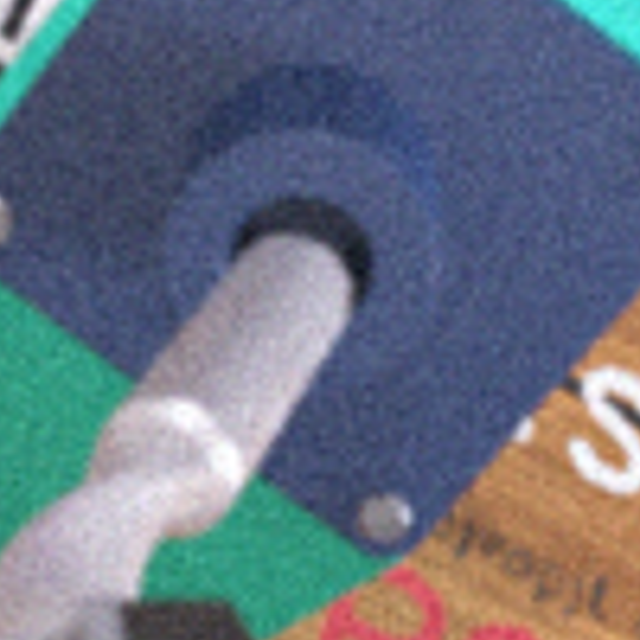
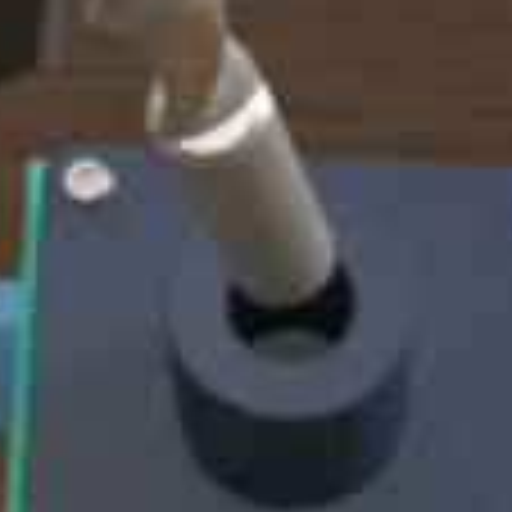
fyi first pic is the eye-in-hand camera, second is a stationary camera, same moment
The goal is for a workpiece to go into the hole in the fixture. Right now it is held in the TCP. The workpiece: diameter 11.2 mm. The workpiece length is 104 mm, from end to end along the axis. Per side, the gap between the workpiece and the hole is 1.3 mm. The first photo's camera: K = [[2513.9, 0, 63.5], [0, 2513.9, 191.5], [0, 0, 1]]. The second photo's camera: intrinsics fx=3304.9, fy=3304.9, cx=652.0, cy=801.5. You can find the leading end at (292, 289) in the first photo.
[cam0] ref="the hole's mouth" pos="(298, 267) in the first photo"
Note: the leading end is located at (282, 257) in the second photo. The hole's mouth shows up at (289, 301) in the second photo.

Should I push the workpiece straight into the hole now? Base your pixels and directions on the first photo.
Not yet. Tilt the workpiece's rear end 9.4 degrees right, pivoting on its leading end. Then slide it straight in.

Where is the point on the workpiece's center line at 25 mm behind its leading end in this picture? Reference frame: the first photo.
(229, 378)

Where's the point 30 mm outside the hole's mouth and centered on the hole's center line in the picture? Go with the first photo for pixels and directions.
(282, 369)

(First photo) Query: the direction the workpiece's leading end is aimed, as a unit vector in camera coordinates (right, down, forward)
[0.30, -0.26, 0.92]

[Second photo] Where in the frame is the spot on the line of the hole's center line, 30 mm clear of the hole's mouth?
(285, 187)

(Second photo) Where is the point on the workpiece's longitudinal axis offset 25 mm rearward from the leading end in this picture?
(244, 181)

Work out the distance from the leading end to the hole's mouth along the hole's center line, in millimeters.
10.3

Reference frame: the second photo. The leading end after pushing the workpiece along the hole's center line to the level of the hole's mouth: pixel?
(283, 295)

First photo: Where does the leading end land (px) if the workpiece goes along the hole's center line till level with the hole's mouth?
(297, 257)

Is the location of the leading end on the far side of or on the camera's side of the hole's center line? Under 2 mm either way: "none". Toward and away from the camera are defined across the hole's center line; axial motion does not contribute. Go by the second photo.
none
